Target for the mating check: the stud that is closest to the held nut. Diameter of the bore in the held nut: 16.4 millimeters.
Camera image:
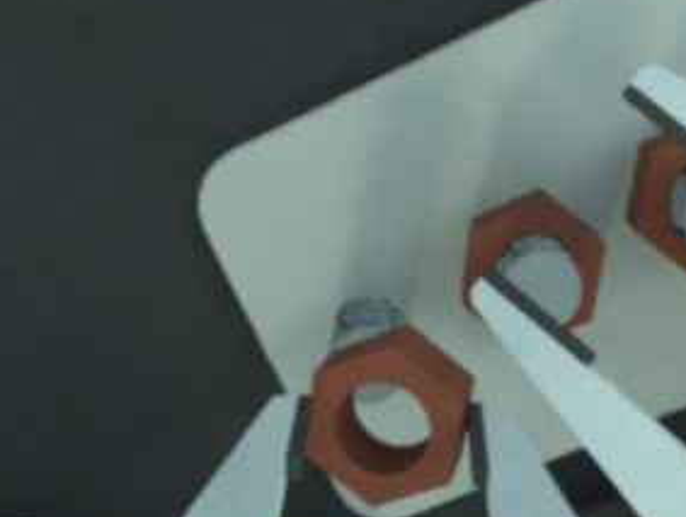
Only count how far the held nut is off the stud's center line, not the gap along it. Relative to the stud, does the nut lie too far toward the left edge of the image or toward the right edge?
It lies too far toward the right edge.
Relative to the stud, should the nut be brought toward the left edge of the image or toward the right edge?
It should be brought toward the left edge.
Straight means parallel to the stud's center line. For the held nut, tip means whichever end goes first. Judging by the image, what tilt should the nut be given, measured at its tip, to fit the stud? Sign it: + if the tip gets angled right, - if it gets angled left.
-11.4°
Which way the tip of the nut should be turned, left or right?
It should be turned to the left.
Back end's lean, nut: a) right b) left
b
